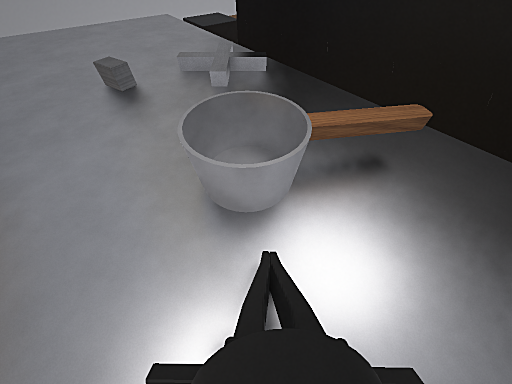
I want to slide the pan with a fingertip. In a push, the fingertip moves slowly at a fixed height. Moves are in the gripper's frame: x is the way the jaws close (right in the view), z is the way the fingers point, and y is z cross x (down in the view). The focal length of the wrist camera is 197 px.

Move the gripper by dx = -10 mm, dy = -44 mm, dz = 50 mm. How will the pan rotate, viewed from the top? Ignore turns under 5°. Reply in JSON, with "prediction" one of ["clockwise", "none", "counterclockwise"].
{"prediction": "none"}
